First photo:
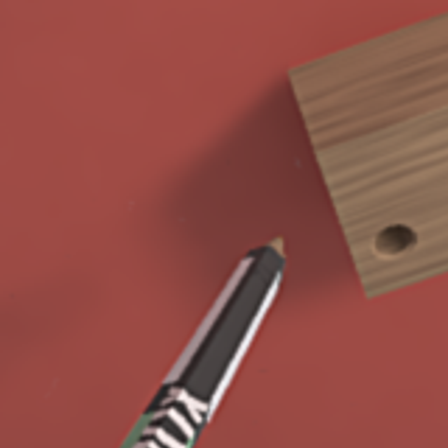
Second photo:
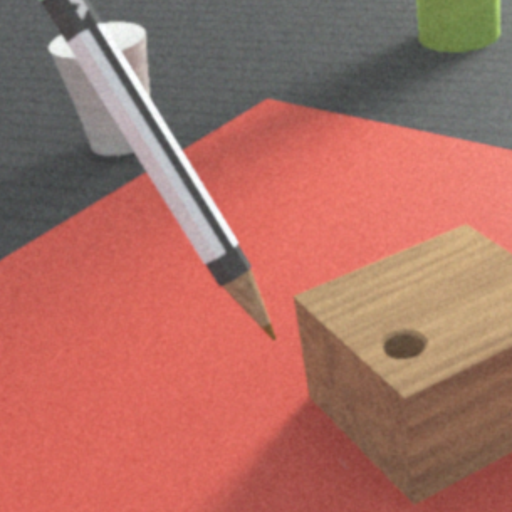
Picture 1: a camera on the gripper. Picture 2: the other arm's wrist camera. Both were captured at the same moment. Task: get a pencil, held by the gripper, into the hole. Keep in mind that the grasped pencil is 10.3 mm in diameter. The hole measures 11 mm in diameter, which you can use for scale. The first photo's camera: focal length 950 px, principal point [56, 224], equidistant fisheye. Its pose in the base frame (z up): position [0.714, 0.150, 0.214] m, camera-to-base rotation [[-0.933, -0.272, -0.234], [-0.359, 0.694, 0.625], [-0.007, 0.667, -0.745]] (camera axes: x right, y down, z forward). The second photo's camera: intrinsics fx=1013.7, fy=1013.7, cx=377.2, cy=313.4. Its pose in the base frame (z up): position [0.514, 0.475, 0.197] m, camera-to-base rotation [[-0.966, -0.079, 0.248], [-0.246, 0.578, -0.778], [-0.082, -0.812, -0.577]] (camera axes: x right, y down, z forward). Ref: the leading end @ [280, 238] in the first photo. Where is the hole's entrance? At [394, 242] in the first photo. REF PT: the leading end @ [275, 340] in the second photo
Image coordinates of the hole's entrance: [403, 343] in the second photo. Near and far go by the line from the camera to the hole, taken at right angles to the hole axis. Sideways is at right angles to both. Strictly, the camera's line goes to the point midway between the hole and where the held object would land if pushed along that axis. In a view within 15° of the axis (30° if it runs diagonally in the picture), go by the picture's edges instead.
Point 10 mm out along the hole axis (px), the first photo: [404, 268]
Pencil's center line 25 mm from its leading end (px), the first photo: [260, 272]
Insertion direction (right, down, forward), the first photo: [0.01, -0.67, 0.75]
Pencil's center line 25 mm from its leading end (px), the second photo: [224, 258]
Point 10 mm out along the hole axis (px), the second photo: [400, 312]
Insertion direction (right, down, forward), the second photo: [0.08, 0.81, 0.58]
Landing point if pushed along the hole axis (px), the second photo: [276, 350]
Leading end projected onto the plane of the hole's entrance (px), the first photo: [278, 229]
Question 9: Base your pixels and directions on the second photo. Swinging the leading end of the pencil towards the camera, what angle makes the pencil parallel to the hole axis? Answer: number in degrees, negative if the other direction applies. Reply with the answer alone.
-22
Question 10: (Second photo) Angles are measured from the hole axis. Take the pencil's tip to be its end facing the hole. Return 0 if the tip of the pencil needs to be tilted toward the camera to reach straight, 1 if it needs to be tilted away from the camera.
1
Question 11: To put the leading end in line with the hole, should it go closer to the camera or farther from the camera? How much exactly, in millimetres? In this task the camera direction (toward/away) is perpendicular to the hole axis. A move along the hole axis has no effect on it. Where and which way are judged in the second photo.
4.4 mm closer
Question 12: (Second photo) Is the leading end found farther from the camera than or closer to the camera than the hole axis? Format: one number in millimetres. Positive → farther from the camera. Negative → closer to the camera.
4.4
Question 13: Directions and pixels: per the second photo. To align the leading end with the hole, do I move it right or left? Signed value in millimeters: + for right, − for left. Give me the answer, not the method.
33.1
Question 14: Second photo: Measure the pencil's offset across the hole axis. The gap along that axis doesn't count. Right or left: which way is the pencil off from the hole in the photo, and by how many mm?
Left, 33.1 mm
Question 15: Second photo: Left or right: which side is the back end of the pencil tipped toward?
Left
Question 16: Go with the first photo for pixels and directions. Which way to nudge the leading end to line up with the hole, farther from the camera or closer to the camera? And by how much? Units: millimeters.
17.7 mm farther
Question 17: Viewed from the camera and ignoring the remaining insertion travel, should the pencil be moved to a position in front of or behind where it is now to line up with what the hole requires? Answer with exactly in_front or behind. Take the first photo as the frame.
behind
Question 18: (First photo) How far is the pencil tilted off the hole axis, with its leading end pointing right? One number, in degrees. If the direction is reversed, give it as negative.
12
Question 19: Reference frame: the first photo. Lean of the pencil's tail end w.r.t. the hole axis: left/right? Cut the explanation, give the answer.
Left
